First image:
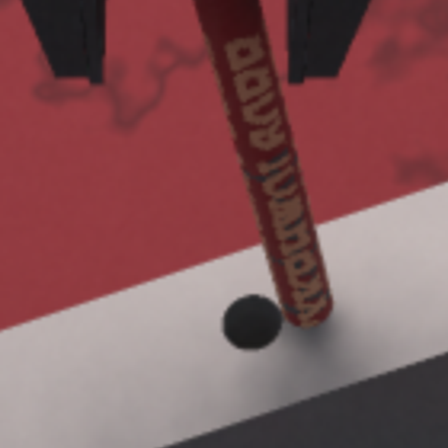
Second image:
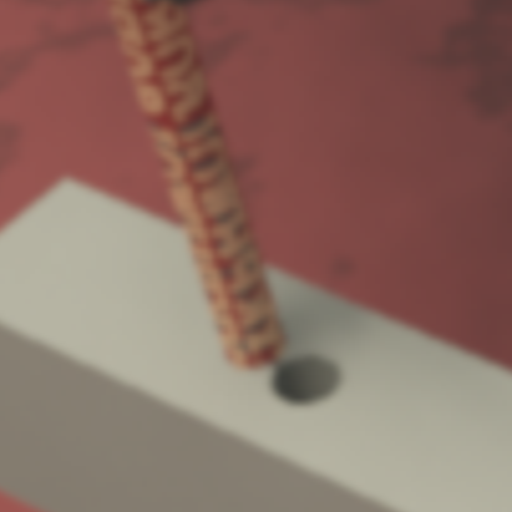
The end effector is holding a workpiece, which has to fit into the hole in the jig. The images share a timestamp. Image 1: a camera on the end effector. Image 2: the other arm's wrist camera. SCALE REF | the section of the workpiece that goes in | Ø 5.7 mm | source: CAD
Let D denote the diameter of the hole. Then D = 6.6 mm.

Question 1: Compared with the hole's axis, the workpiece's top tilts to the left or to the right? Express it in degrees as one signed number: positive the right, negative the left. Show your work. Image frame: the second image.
Lower end at x=256, y=350
30 mm back along its center line: x=179, y=109
If it were straight, that would be at x=208, y=90
The difference has a component of 31.5 px to the left
At about 11.85 px/mm, that's 31.5 / 11.85 = 2.7 mm
Its top leans asin(2.7 / 30) = 5° that way, so its lower end points to the right
Answer: -5

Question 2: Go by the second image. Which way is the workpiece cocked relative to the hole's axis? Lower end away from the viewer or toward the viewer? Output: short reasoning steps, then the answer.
Lower end at x=256, y=350
30 mm back along its center line: x=179, y=109
If it were straight, that would be at x=208, y=90
The difference has a component of 11.6 px toward the viewer
At about 7.0 px/mm, that's 11.6 / 7.0 = 1.7 mm
Its top leans asin(1.7 / 30) = 3° that way, so its lower end points away from the viewer
Answer: away

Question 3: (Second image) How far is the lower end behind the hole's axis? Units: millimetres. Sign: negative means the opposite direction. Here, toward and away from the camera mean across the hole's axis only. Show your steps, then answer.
The second image: lower end at x=256, y=350, hole at x=306, y=380
The first image: lower end at x=307, y=306, hole at x=252, y=322
Let g be the gap along the axis, d the offset away from the second image's camera, and s the offset to the right in the second image
s ≈ -3.9 mm
In the second image it looks 3.5 mm out along the axis: 0.74 g + 0.67 d + 0.01 s = 3.5
In the first image it looks -0.4 mm out along the axis: 0.46 g - 0.63 d - 0.63 s = -0.4
Solving: g = 0.4 mm, d = 4.8 mm
Answer: 4.8
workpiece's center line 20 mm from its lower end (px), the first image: x=279, y=199
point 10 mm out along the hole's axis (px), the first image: x=237, y=280
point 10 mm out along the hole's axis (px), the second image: x=291, y=297
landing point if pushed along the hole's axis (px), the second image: x=257, y=353
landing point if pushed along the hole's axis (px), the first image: x=308, y=308
